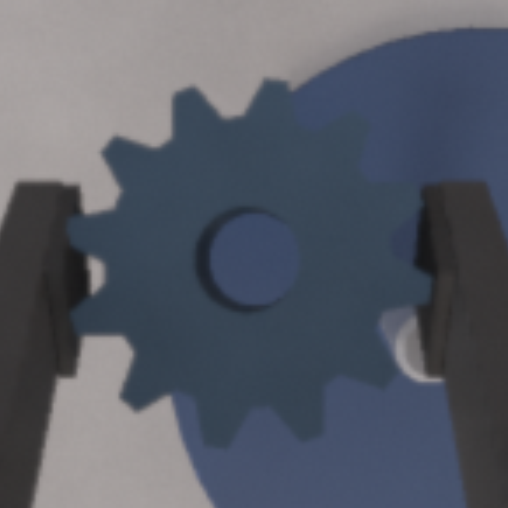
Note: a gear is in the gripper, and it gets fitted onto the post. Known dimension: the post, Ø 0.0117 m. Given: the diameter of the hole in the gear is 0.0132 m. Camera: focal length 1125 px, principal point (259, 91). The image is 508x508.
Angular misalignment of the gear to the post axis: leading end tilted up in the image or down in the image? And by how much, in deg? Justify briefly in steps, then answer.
Leading end at (255, 259)
20 mm back along its center line: (247, 259)
If it were straight, that would be at (255, 287)
The difference has a component of 27.3 px up in the image
At about 7.82 px/mm, that's 27.3 / 7.82 = 3.5 mm
Its back end leans asin(3.5 / 20) = 10° that way, so its leading end points down in the image
Answer: 10 degrees down
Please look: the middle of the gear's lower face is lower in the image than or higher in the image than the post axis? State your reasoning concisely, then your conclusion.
Leading end at (255, 259), post at (431, 349)
Gap along the axis ≈ 20.7 mm
Pushed straight on, it lands at (255, 236)
Its miss has a component of 113.4 px up in the image
Scale that way ≈ 6.08 px/mm
Offset = 113.4 / 6.08 = 18.7 mm
Answer: Higher
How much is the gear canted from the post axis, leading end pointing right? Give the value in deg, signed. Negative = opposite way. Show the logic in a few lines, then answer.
Leading end at (255, 259)
20 mm back along its center line: (247, 259)
If it were straight, that would be at (255, 287)
The difference has a component of 7.5 px left
At about 7.86 px/mm, that's 7.5 / 7.86 = 1.0 mm
Its back end leans asin(1.0 / 20) = 3° that way, so its leading end points right
Answer: 3
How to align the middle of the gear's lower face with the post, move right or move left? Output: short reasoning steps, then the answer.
Leading end at (255, 259), post at (431, 349)
Gap along the axis ≈ 20.7 mm
Pushed straight on, it lands at (255, 236)
Its miss has a component of 176.5 px left
Scale that way ≈ 6.12 px/mm
Offset = 176.5 / 6.12 = 28.8 mm
Answer: Right
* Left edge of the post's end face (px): (404, 349)
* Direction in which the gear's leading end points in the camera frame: [0.05, 0.15, 0.99]
